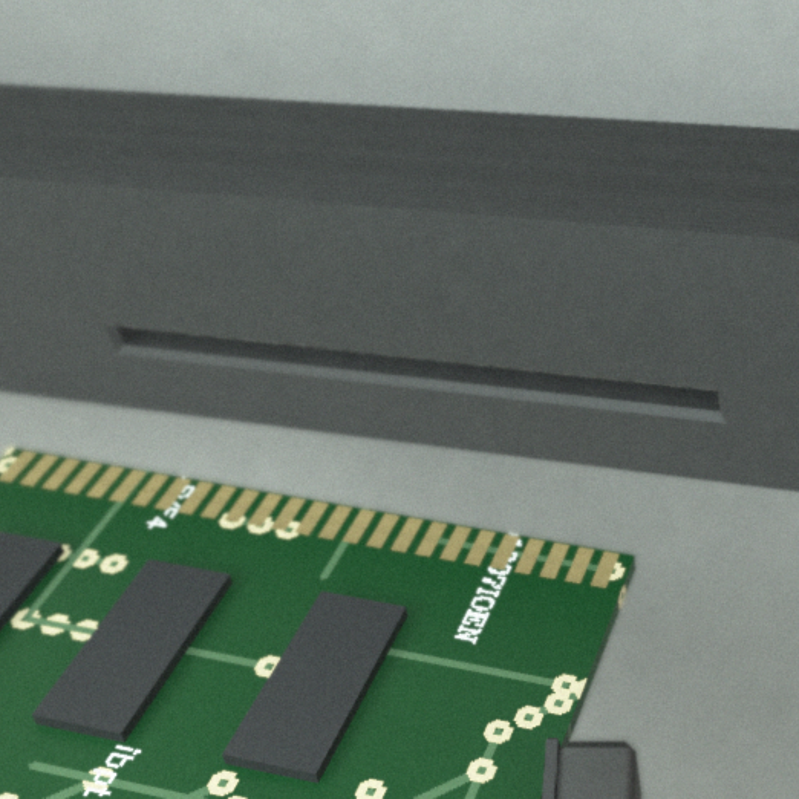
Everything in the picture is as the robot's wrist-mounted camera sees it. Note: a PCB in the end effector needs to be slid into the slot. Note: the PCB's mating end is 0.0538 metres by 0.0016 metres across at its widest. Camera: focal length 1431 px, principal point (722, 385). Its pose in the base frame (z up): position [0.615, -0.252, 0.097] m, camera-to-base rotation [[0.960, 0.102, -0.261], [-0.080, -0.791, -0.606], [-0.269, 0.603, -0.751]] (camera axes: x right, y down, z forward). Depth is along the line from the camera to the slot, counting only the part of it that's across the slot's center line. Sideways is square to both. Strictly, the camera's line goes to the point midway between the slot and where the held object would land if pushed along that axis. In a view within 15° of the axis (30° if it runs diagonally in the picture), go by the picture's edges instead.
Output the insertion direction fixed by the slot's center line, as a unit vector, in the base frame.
[0.00, 0.00, -1.00]

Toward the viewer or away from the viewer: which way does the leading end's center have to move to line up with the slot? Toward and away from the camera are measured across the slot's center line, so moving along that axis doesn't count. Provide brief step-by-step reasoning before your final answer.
Leading end at (313, 504), slot at (398, 371)
Gap along the axis ≈ 9.7 mm
Pushed straight in, it lands at (367, 428)
Its miss has a component of 65.0 px away from the viewer
Scale that way ≈ 8.03 px/mm
Offset = 65.0 / 8.03 = 8.1 mm
Answer: toward

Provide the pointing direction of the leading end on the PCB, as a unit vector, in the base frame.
[-0.04, 0.01, -1.00]

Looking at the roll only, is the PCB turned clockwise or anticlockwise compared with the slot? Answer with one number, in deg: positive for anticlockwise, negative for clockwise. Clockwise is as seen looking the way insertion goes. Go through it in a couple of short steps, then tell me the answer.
Across its leading end, its midline runs from (22, 453) to (627, 558)
Matched to the slot, that would run from (32, 474) to (624, 536)
So it's rolled about 5° clockwise
Answer: -5

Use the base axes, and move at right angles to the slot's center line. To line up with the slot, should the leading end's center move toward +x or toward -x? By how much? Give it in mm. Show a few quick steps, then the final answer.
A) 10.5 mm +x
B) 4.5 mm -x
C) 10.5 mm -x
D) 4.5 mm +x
Move to the right ≈ -0.8 mm, along [0.77, -0.63, 0.00]
Move away from the viewer ≈ -8.1 mm, along [-0.63, -0.77, 0.00]
x: -0.8 × 0.77 + -8.1 × -0.63 = 4.5 mm
Answer: D
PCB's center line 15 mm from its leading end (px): (221, 644)
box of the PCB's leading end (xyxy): [19, 446, 627, 566]
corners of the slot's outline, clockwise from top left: (116, 330), (710, 395), (713, 415), (123, 349)
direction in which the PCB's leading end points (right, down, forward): [0.23, -0.61, 0.76]
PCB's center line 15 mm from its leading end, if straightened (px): (212, 642)
